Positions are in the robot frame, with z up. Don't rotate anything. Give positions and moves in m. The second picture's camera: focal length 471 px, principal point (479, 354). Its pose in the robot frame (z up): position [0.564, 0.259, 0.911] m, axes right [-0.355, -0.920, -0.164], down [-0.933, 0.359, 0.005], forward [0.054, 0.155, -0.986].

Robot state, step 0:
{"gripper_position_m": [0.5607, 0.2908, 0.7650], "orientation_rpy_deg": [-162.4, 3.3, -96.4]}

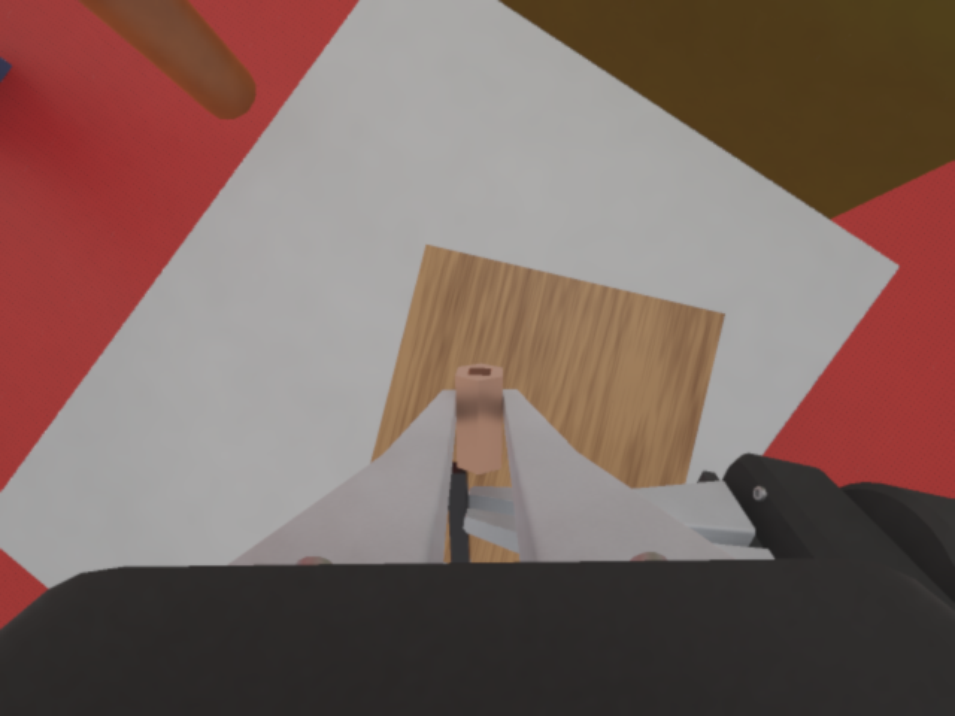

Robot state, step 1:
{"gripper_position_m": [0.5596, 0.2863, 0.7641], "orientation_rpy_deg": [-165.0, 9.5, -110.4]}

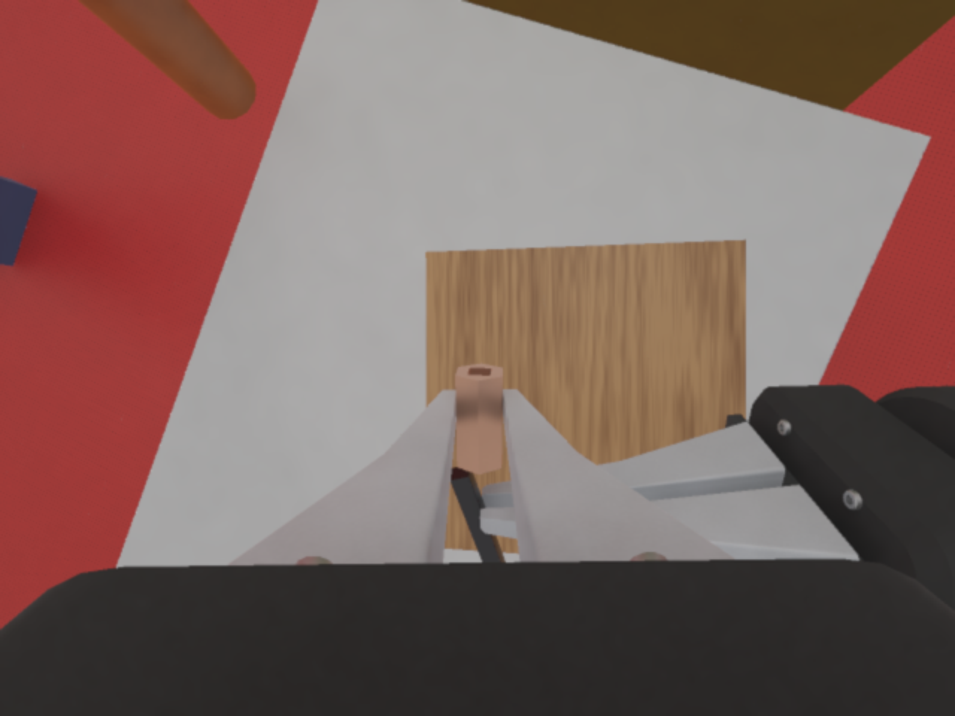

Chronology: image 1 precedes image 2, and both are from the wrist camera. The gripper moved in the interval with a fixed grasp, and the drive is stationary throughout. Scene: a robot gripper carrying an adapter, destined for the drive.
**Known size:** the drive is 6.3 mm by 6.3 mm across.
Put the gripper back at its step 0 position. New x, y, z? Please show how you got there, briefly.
Now at [0.5596, 0.2863, 0.7641]
Move by [0.0011, 0.0045, 0.0009]
x: 0.5596 + 0.0011 = 0.5607
y: 0.2863 + 0.0045 = 0.2908
z: 0.7641 + 0.0009 = 0.7650
Answer: [0.5607, 0.2908, 0.7650]

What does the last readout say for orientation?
[-165.0, 9.5, -110.4]
